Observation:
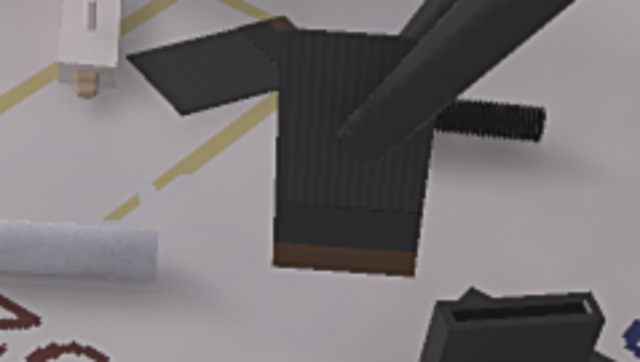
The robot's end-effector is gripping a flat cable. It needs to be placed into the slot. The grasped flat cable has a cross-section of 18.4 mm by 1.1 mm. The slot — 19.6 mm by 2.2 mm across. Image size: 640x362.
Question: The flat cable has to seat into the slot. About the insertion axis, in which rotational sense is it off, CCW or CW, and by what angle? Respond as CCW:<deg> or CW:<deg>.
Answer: CW:18
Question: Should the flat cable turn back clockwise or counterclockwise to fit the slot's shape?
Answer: counterclockwise
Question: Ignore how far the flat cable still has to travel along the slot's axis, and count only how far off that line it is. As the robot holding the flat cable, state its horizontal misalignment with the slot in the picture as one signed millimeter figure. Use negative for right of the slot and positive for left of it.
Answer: +24.3 mm
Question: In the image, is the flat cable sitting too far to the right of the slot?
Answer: No
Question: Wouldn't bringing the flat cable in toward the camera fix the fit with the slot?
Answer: No
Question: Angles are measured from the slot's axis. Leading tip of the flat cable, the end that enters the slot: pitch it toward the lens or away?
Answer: Toward the lens
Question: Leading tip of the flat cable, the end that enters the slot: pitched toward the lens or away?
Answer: Away
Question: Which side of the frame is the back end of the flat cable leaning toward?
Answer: Left
